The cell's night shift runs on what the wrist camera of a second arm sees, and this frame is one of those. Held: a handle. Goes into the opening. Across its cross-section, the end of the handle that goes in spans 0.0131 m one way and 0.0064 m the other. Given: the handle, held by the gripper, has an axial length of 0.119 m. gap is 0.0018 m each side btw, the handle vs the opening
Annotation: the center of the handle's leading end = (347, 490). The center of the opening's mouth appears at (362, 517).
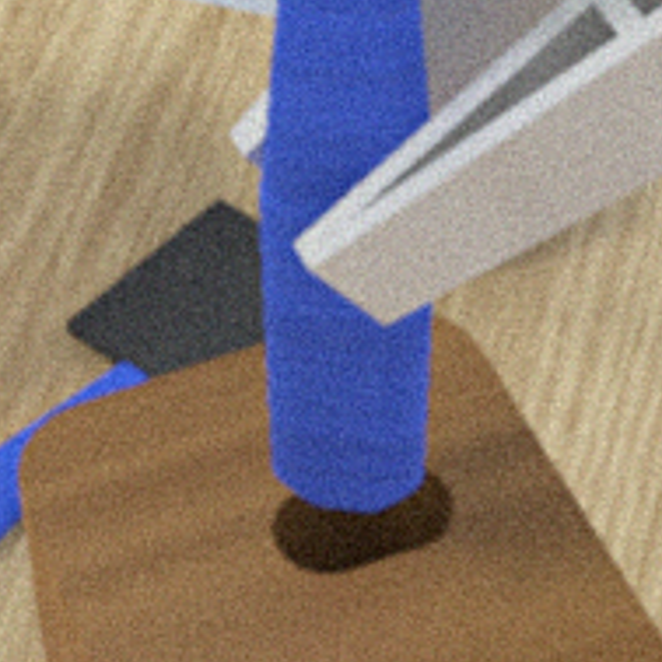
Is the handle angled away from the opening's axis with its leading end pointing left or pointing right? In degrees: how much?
1.2° right

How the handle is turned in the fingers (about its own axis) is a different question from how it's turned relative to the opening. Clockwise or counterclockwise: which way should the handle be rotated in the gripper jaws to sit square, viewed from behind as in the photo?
Counterclockwise

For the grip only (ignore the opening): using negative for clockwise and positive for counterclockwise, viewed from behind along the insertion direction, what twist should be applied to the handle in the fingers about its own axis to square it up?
31.8°

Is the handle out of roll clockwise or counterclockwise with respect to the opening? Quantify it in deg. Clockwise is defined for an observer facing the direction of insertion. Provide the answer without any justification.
31.7° clockwise

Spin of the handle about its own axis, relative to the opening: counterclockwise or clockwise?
Clockwise

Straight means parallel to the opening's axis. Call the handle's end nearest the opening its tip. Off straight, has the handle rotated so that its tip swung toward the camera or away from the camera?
Away from the camera

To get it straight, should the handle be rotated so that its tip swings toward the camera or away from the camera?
Toward the camera

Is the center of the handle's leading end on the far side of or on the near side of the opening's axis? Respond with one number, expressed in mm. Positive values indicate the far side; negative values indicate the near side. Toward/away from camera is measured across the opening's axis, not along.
-0.8

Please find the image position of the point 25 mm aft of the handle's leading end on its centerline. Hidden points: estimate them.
(347, 314)

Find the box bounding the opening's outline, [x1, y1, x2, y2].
[272, 463, 454, 573]

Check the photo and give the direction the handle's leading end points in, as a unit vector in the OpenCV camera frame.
[0.17, 0.53, 0.83]

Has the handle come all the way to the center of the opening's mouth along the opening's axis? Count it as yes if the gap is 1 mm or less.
No

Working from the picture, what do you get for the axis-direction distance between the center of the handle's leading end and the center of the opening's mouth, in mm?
4.9

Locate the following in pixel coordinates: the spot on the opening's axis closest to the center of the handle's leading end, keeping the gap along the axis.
(364, 484)

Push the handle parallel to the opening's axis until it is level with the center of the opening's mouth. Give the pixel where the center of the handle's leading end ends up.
(345, 523)
